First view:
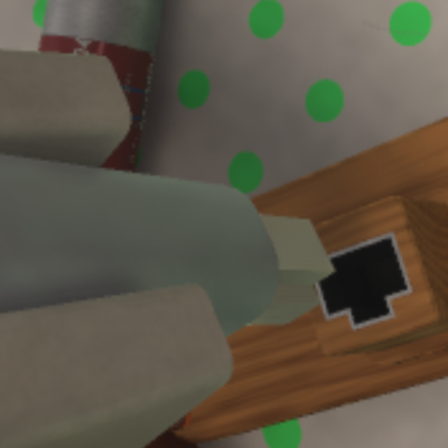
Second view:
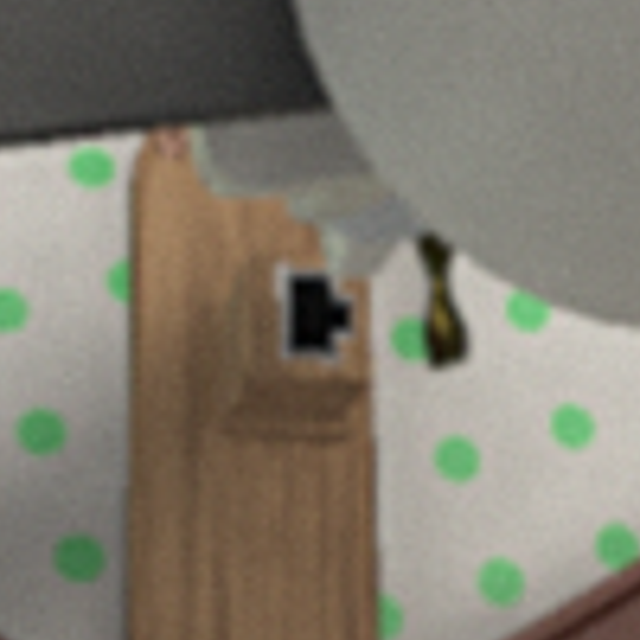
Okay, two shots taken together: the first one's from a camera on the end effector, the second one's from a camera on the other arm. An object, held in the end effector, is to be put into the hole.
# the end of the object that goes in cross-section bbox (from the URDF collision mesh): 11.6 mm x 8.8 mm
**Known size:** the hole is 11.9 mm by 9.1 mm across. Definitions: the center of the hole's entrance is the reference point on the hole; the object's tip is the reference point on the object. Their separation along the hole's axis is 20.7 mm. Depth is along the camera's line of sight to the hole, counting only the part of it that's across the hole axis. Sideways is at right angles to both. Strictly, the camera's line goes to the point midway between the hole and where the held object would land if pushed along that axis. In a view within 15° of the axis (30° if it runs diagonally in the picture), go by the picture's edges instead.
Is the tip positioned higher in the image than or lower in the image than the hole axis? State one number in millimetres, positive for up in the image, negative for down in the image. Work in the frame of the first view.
0.7
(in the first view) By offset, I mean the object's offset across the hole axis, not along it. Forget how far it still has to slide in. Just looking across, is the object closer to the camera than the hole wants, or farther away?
closer
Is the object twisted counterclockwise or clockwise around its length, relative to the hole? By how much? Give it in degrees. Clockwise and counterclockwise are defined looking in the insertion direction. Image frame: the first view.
Counterclockwise, 11°
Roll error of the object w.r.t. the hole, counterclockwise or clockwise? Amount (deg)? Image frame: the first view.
Counterclockwise, 11°
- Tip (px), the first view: (284, 269)
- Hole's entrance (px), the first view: (359, 276)
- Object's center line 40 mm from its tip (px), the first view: (45, 261)
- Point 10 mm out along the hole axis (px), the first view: (321, 276)
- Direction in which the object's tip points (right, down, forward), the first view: [0.63, 0.17, 0.76]
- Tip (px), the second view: (344, 236)
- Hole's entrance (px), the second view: (309, 313)
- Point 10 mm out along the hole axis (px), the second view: (327, 282)
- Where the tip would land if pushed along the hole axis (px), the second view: (307, 304)
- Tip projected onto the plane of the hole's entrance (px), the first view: (367, 271)
